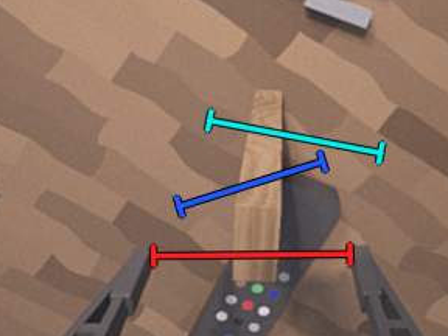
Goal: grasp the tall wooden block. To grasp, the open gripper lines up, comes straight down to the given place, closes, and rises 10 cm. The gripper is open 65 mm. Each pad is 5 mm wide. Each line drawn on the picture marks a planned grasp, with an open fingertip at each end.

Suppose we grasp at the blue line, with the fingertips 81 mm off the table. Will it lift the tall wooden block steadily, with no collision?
Yes.
